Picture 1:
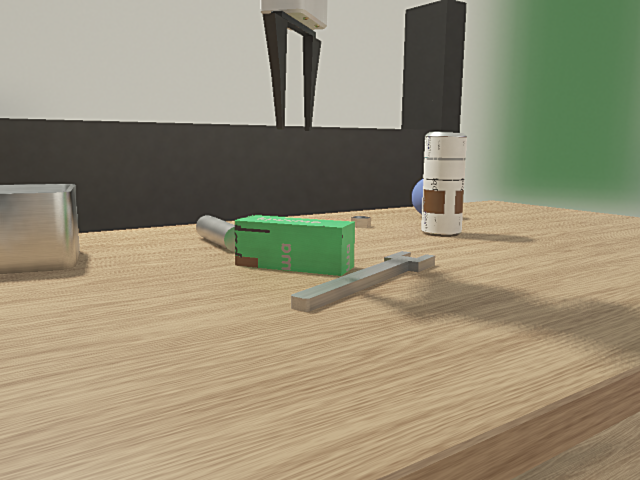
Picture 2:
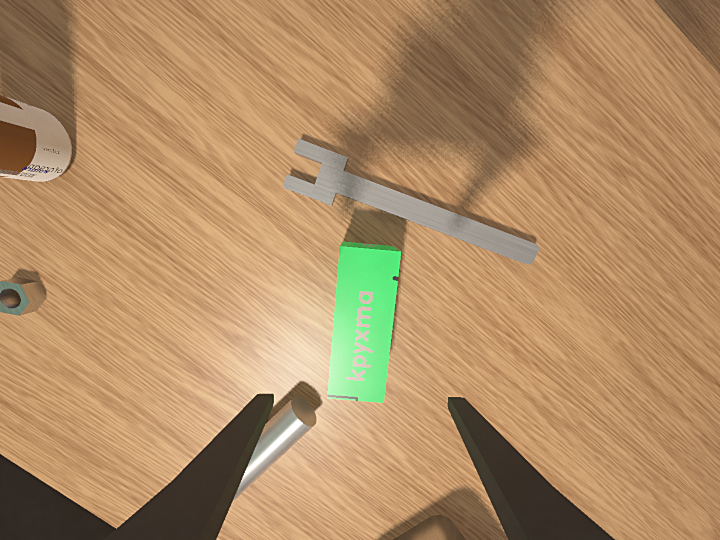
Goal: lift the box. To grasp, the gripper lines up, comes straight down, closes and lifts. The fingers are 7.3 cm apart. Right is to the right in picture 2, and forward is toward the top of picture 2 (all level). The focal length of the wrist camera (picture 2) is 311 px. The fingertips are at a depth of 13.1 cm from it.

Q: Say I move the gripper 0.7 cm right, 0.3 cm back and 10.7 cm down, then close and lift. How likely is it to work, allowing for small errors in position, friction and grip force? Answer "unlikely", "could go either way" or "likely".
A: likely

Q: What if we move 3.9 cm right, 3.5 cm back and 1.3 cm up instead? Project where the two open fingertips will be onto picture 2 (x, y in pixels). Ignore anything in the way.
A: (368, 496) and (551, 498)

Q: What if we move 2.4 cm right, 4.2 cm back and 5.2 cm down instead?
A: (339, 413) and (458, 415)

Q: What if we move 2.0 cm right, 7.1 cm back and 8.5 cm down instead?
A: (336, 421) and (437, 423)

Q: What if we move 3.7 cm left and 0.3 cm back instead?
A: (186, 405) and (360, 408)
